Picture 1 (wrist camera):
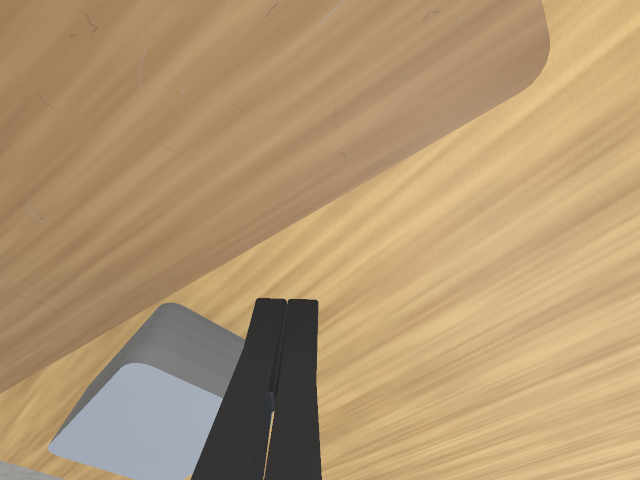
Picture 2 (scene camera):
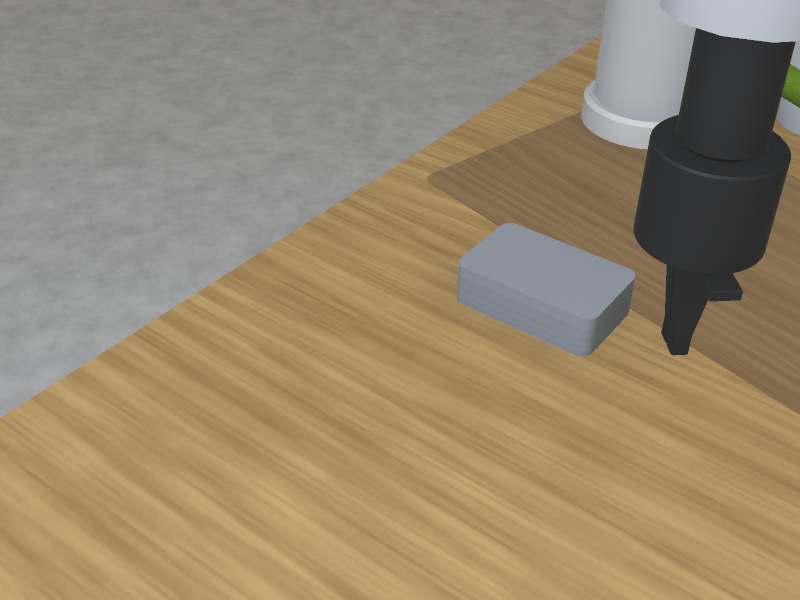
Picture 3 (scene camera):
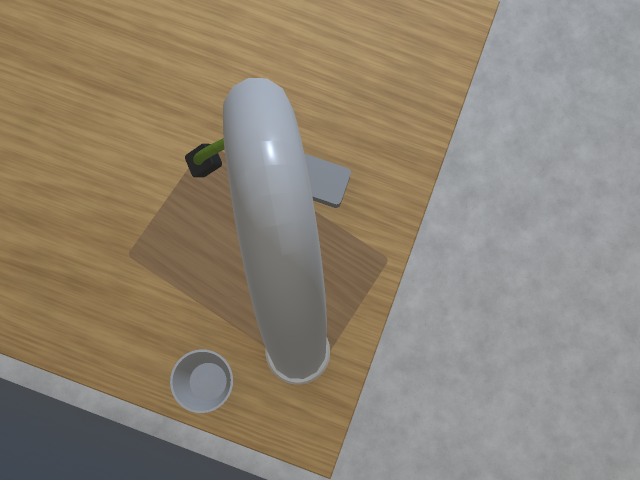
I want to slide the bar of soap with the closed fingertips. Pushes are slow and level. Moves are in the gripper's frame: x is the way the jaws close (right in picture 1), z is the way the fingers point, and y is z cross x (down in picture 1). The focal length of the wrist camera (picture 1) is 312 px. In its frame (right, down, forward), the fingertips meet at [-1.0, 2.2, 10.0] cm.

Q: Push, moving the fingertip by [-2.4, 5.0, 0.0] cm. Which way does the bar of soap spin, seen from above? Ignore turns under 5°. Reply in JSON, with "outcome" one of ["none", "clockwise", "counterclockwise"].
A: {"outcome": "clockwise"}

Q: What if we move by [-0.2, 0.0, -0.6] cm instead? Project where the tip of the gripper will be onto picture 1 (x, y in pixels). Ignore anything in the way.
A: [278, 321]

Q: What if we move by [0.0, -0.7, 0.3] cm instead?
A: [287, 283]
